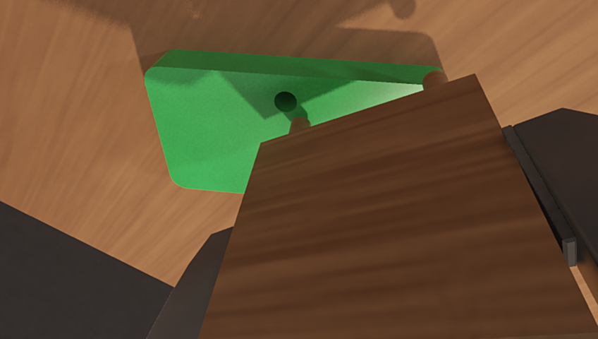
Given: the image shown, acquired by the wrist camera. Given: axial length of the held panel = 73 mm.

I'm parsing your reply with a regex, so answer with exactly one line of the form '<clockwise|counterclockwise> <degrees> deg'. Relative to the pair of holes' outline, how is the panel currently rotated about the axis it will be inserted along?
counterclockwise 27 deg
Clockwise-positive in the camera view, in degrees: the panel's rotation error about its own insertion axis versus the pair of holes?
-27°
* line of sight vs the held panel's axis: 33°
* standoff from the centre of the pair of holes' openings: 2.9 mm
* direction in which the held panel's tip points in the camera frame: [0.12, -0.69, 0.72]
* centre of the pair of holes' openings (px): (351, 106)
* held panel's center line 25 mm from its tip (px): (363, 158)
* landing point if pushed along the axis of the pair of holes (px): (362, 99)
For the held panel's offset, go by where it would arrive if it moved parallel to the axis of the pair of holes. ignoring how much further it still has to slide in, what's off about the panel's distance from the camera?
it's too close
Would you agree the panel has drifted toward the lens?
Yes
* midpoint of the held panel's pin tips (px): (362, 103)
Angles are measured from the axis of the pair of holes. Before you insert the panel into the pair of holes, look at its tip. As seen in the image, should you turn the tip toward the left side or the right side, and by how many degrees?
The left side, 2 degrees
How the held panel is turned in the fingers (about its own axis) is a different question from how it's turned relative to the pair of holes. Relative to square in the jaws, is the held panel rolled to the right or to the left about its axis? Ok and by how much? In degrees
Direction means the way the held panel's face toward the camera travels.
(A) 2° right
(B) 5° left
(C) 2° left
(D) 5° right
D
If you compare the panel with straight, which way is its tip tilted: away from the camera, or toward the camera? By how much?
Toward the camera, 4 degrees
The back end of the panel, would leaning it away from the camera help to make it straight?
No
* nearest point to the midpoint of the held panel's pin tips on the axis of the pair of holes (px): (351, 111)
